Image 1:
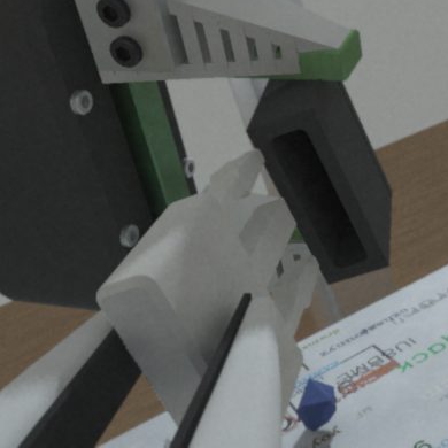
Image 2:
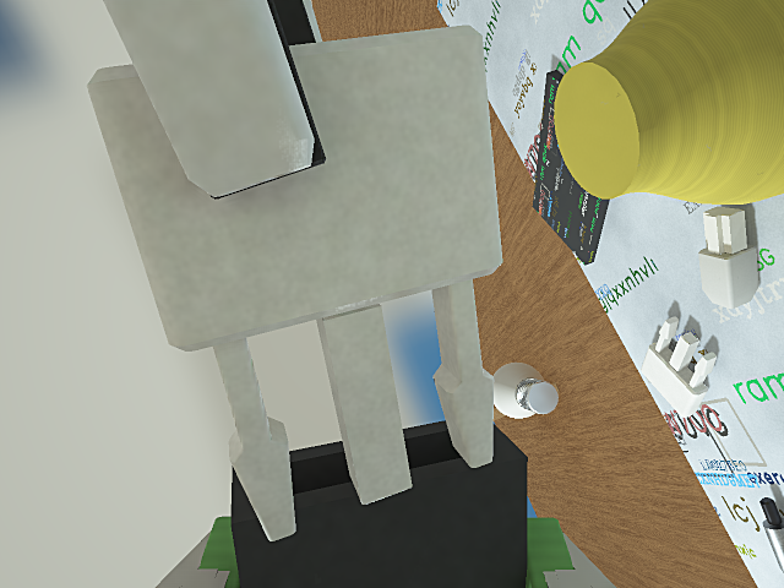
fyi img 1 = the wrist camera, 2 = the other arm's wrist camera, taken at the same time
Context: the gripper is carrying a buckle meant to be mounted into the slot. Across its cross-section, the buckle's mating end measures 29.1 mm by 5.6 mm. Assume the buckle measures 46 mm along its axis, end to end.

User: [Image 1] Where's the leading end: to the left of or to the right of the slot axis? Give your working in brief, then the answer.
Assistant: Leading end at [276, 214], slot at [320, 202]
Gap along the axis ≈ 1.7 mm
Pushed straight in, it lands at [278, 208]
Its miss has a component of 39.5 px left
Scale that way ≈ 5.43 px/mm
Offset = 39.5 / 5.43 = 7.3 mm
So: Left

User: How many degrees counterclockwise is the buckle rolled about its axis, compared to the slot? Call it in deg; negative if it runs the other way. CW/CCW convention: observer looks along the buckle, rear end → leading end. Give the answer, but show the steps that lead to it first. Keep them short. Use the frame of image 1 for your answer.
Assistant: Across its leading end, its midline runs from [244, 152] to [307, 271]
Matched to the slot, that would run from [247, 152] to [304, 272]
So it's rolled about 2° counterclockwise
So: 2

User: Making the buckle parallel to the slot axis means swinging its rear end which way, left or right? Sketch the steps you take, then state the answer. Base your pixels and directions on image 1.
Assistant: Leading end at [276, 214]
30 mm back along its center line: [223, 314]
If it were straight, that would be at [242, 329]
The difference has a component of 22.2 px left
At about 6.97 px/mm, that's 22.2 / 6.97 = 3.2 mm
Its rear end leans asin(3.2 / 30) = 6° that way, so its leading end points right
So: Right

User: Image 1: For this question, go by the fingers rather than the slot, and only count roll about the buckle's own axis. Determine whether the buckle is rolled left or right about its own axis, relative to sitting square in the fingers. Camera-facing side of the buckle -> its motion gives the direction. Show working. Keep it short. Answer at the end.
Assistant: Across its leading end, its midline runs from [244, 152] to [307, 271]
Square in the fingers, that would run from [272, 148] to [281, 274]
So it's rolled about 23° left
So: Left

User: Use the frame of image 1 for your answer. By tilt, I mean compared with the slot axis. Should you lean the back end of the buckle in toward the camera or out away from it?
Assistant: away

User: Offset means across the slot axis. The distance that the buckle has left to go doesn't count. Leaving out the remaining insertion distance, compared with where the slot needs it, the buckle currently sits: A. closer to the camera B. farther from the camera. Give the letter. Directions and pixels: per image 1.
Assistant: B

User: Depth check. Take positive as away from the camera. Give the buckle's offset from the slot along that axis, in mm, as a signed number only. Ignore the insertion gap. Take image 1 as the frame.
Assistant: +3.5
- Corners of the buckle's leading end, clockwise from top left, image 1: [231, 157], [258, 147], [320, 267], [294, 275]
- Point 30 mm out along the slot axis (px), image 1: [298, 313]
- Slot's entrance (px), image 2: [376, 459]
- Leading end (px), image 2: [380, 484]
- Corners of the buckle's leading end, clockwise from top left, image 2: [264, 508], [472, 436], [494, 461], [268, 543]
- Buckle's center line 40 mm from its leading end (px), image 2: [309, 119]
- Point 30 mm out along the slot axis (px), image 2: [359, 229]
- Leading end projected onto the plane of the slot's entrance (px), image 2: [381, 497]
